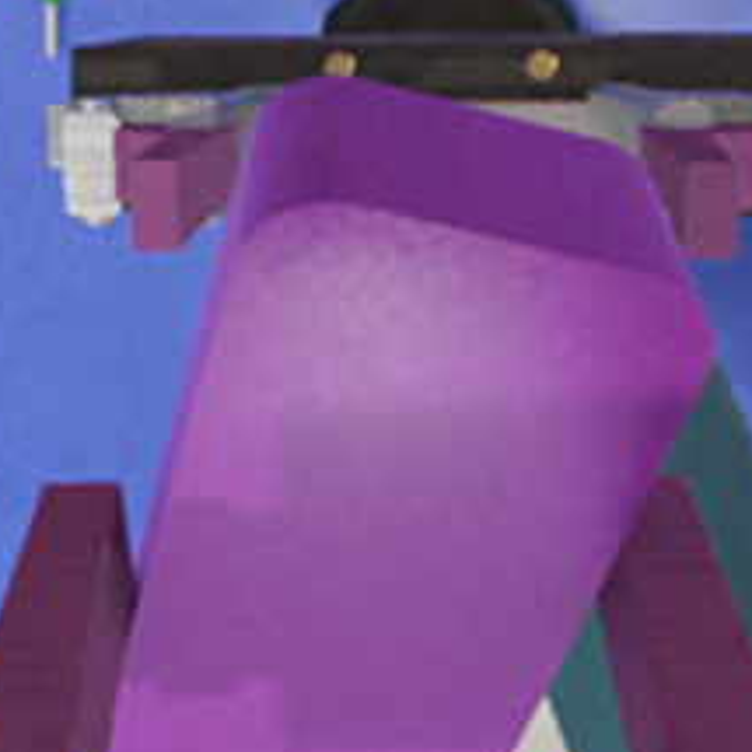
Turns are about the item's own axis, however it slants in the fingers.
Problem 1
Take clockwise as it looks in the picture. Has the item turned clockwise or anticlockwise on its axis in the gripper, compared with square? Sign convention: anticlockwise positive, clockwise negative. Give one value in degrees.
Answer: -17
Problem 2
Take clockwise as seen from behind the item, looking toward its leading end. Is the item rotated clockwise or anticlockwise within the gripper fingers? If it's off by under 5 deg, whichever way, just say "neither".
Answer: clockwise
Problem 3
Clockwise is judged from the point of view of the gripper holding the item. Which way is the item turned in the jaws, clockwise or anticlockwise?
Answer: clockwise
